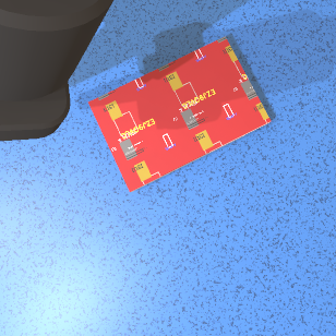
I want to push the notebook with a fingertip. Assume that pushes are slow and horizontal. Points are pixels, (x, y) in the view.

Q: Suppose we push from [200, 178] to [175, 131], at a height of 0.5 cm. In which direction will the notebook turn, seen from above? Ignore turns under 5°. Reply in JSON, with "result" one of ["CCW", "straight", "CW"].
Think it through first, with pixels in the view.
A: In the view, it goes mostly up.
The center of mass is at [179, 113].
The push's line passes left of the center of mass.
Pushing up, left of the center of mass, turns it clockwise.
Answer: {"result": "CW"}
